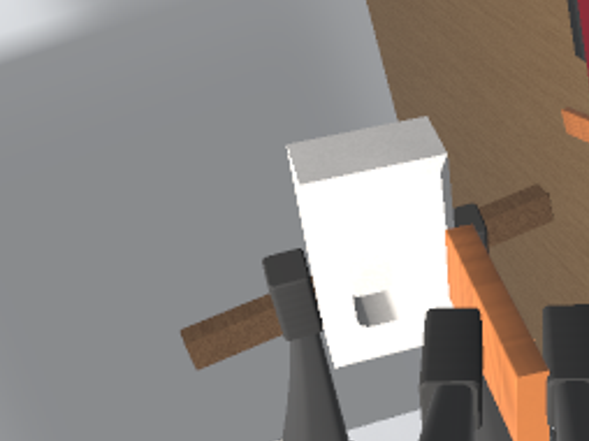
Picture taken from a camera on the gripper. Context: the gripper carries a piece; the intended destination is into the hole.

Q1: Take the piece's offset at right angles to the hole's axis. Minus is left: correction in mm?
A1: -17 mm

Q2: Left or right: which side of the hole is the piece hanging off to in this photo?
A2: right

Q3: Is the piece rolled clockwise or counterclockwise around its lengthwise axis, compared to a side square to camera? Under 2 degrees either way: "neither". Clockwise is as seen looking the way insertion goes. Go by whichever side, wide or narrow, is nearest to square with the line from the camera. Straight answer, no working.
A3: Clockwise

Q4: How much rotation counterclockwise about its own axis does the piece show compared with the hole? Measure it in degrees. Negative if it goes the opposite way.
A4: -2

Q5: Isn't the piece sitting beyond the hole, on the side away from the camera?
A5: No

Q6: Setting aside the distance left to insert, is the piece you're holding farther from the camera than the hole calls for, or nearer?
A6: Nearer

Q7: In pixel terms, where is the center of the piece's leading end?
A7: [460, 261]

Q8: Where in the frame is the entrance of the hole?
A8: [376, 285]

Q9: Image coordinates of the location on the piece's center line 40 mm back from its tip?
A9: [532, 409]

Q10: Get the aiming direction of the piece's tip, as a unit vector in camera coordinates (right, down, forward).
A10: [-0.30, -0.56, 0.77]

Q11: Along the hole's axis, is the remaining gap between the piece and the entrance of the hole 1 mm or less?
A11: No

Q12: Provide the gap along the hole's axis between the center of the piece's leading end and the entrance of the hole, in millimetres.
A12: 24 mm

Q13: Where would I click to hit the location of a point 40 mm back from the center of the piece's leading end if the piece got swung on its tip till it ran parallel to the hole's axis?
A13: [533, 410]

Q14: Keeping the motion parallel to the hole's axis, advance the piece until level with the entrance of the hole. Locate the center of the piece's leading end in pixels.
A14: [427, 193]
